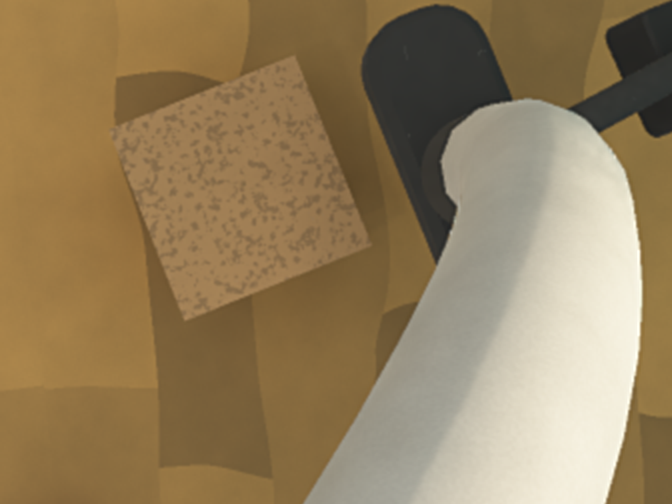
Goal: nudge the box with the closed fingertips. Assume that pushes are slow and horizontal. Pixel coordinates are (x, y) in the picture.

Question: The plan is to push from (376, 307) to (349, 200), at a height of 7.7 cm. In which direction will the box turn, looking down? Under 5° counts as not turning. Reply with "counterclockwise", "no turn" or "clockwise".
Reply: counterclockwise
